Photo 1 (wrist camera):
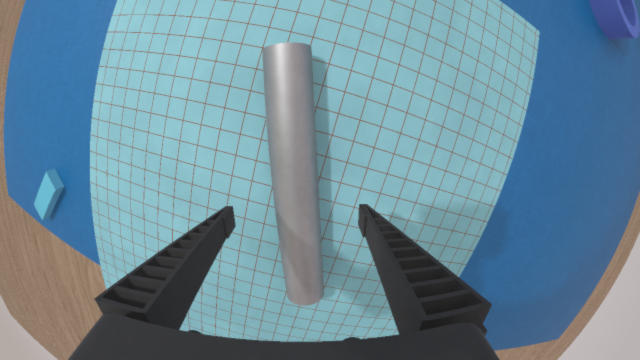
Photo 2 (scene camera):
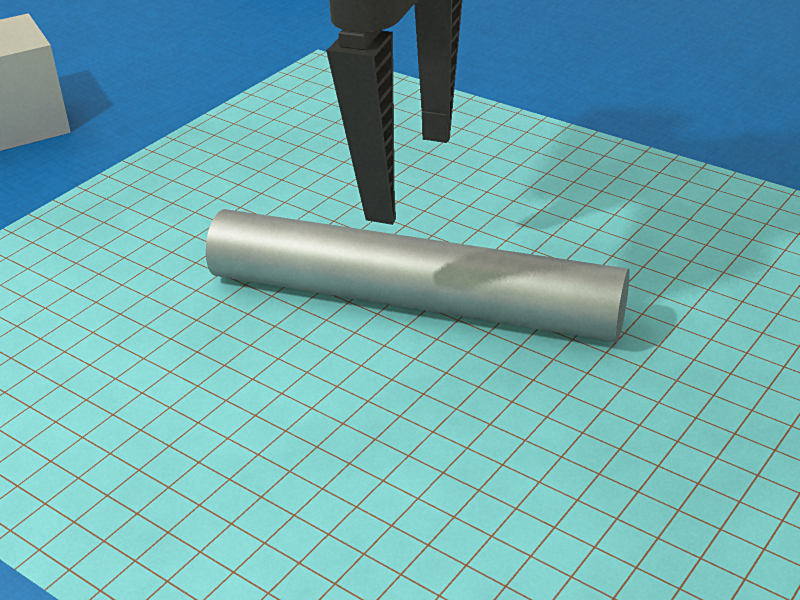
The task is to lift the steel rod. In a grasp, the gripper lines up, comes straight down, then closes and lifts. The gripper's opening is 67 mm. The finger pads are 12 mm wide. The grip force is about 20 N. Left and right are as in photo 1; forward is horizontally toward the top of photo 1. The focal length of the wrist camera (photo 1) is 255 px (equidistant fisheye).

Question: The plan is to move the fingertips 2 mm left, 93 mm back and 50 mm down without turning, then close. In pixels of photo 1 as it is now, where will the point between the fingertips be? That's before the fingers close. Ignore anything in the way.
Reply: [301, 288]

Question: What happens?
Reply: It swings in the fingers, since they grip too far from its center of mass.
